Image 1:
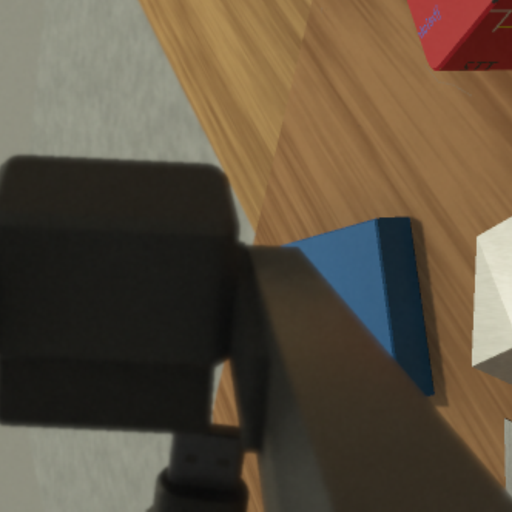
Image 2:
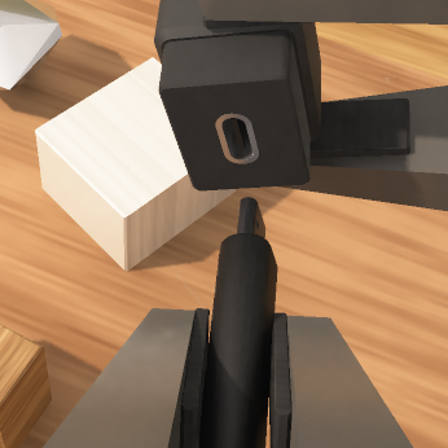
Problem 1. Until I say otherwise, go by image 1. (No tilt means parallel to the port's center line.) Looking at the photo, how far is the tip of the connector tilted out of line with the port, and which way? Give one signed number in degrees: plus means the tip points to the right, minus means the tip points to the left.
3°
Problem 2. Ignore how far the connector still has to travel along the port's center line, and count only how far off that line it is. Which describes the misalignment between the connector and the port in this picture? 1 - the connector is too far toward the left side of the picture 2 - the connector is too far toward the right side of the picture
2
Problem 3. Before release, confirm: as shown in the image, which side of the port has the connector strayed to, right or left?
Right
